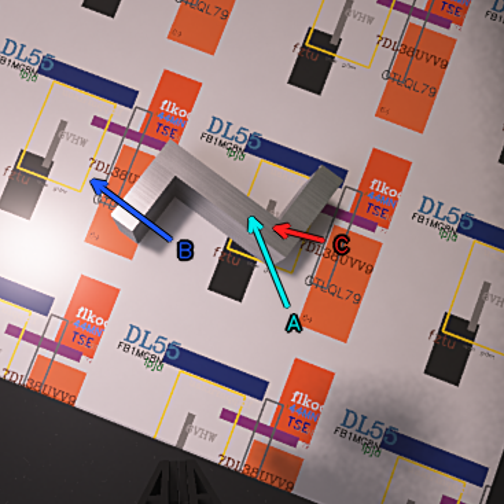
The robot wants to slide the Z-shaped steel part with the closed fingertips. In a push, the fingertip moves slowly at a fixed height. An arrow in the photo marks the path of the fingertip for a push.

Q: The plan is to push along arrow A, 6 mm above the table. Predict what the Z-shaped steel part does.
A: It slides, and turns counterclockwise by about 15° (seen from above).
